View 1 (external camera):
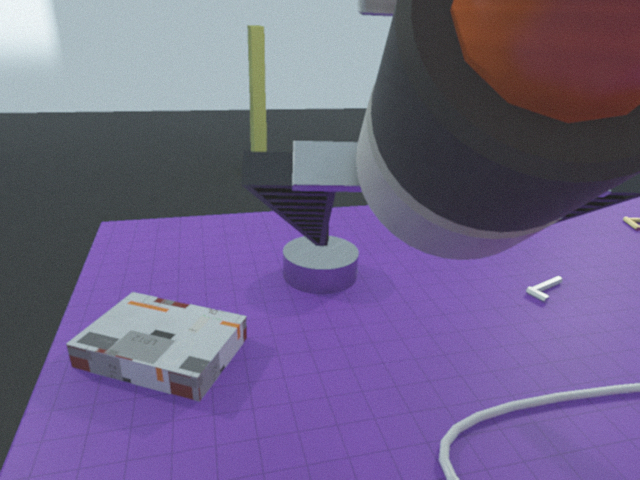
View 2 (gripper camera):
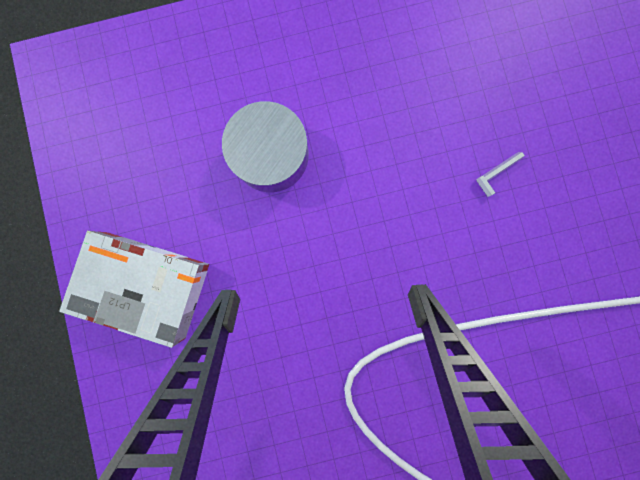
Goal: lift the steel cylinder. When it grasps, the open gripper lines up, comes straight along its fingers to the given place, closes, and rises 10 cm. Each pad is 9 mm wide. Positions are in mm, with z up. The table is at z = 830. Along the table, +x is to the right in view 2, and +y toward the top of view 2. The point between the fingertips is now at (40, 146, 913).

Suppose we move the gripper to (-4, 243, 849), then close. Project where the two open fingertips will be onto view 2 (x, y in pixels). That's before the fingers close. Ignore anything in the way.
(212, 152) and (320, 149)

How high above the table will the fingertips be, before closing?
19 mm

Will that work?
Yes

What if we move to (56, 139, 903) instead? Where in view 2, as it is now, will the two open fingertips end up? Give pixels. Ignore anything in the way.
(274, 304) and (433, 300)

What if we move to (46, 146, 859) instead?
(273, 280) and (391, 277)

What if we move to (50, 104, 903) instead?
(263, 372) and (423, 368)

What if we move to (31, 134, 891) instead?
(236, 307) and (381, 303)

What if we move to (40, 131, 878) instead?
(256, 307) and (390, 303)

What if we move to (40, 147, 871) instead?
(260, 280) and (386, 276)
